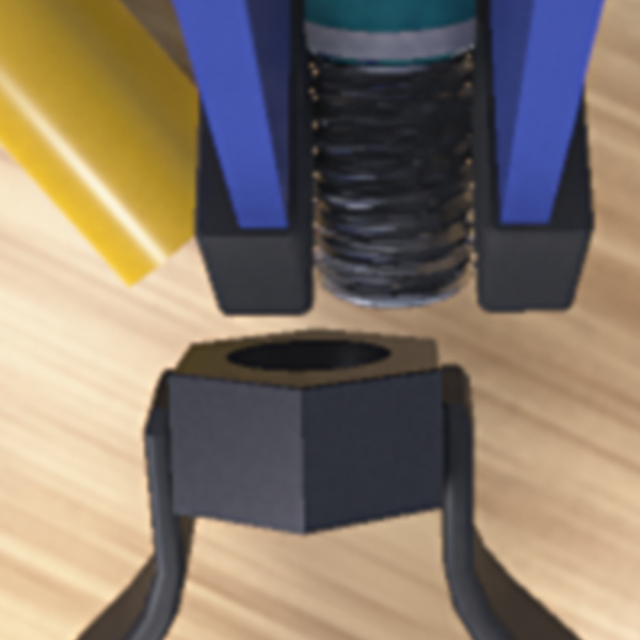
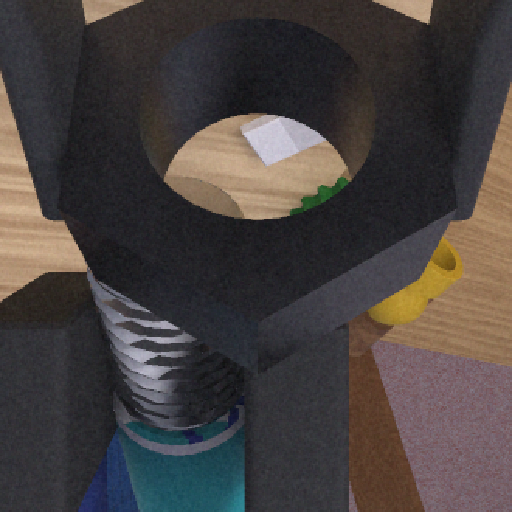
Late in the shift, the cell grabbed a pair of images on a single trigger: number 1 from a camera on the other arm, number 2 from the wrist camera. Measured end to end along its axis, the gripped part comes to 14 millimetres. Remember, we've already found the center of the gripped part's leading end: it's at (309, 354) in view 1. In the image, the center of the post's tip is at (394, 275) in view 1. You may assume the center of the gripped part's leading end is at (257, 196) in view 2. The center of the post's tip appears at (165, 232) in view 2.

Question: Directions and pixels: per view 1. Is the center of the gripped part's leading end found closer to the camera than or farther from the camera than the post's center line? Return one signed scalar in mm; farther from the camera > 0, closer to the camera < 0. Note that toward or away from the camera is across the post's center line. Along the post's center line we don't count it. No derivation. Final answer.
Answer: -1.9
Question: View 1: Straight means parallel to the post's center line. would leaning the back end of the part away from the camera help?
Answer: yes
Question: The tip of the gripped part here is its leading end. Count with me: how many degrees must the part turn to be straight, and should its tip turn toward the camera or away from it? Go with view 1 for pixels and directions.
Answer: 17 degrees, toward the camera.
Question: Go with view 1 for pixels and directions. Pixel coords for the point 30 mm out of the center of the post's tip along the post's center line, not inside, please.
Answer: (399, 533)
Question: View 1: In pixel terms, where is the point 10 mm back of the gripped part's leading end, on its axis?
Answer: (311, 453)
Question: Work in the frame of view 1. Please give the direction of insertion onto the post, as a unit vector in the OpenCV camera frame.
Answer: [-0.02, -0.92, -0.40]
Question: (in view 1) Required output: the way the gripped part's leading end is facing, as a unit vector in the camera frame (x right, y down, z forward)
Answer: [-0.02, -0.99, -0.12]
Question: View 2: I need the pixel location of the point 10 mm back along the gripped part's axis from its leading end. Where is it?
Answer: (257, 136)
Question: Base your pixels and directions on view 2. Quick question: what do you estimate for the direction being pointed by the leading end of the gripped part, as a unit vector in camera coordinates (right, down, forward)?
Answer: [0.00, 0.51, 0.86]
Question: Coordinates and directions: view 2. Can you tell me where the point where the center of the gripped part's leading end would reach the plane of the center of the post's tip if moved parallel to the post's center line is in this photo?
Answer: (257, 250)
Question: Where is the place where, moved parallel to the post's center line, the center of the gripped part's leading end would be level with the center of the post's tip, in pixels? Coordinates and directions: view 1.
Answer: (306, 287)
